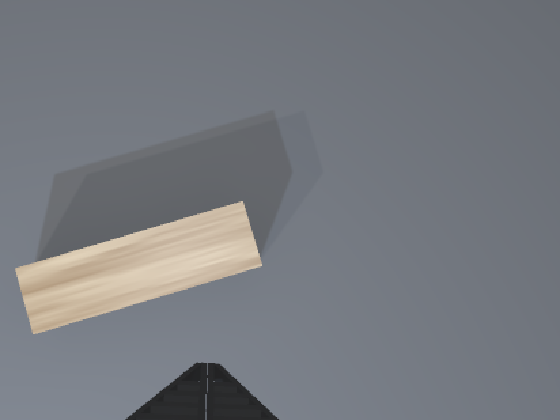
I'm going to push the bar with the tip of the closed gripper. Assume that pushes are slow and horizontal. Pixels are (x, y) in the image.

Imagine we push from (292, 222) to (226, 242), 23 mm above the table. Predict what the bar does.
It slides along with almost no turn.
